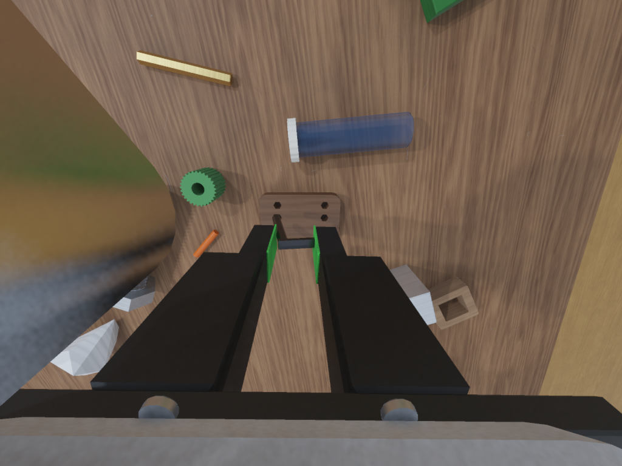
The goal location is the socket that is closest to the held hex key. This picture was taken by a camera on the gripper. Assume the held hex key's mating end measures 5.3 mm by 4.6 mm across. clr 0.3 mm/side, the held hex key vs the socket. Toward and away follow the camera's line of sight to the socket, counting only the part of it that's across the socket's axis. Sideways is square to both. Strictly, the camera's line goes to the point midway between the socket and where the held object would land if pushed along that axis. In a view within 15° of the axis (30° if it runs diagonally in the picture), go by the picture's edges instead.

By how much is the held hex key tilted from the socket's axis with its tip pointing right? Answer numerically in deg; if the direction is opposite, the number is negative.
-10
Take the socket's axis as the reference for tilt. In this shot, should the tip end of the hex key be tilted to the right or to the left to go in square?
It should be tilted to the right.
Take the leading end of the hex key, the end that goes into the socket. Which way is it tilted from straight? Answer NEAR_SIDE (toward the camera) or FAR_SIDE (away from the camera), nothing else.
FAR_SIDE
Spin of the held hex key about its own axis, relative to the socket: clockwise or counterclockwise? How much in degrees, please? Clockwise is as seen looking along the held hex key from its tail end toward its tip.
Unclear from this view: probably between 12 degrees clockwise and 22 degrees counterclockwise. A closer look or another angle would help.
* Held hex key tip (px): (276, 217)
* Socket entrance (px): (277, 205)
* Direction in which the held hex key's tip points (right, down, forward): [-0.19, -0.35, 0.92]
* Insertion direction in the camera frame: [-0.01, -0.35, 0.94]
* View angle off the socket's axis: 16 degrees
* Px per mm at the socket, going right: 1.4
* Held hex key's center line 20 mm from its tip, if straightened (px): (272, 227)
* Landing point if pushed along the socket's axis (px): (278, 208)
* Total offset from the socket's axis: 3 mm
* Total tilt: 11 degrees
